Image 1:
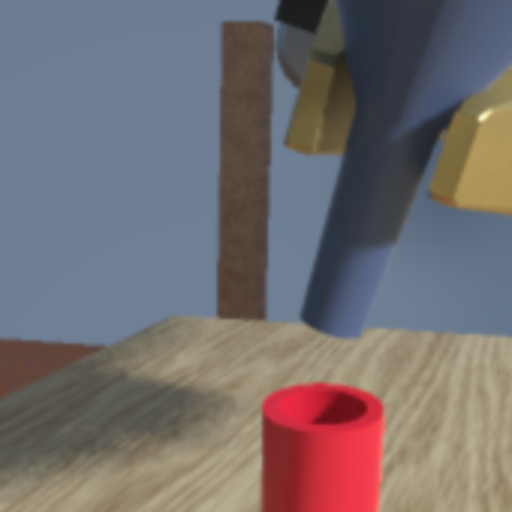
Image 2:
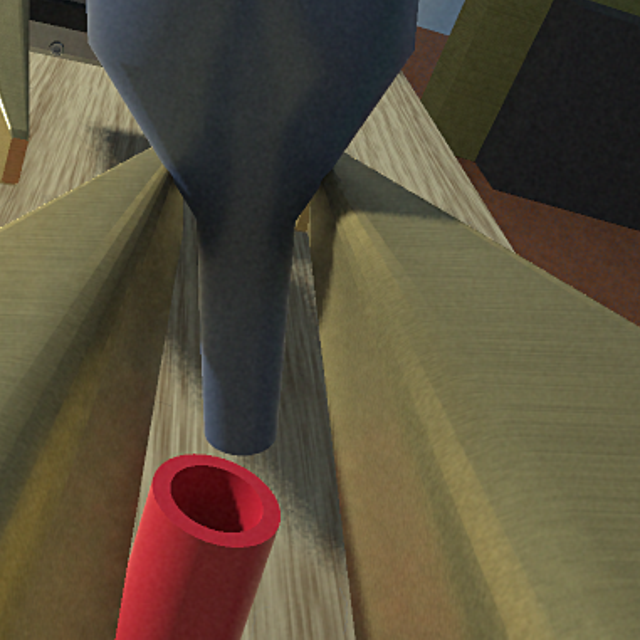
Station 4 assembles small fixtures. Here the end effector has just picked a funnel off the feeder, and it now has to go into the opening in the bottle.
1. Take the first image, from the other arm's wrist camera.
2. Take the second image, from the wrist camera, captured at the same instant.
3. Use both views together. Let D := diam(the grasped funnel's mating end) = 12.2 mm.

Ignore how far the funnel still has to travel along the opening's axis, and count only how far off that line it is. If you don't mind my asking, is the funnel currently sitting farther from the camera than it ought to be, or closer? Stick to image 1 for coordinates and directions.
farther

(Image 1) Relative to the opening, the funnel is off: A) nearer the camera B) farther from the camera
B

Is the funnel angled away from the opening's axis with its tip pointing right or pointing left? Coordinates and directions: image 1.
Left
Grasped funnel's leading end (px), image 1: (330, 324)
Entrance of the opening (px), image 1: (323, 406)
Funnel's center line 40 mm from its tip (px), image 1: (419, 54)
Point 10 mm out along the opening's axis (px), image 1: (325, 345)
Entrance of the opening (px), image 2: (216, 497)
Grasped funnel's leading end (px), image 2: (240, 431)
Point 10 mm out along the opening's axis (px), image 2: (236, 436)
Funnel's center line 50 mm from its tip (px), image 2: (249, 65)
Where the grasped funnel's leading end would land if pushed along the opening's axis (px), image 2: (216, 508)
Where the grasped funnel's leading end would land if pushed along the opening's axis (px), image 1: (327, 400)

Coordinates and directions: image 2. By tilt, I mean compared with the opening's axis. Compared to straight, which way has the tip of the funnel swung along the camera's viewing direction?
Away from the camera

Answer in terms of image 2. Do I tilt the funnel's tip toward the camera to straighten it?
Yes.
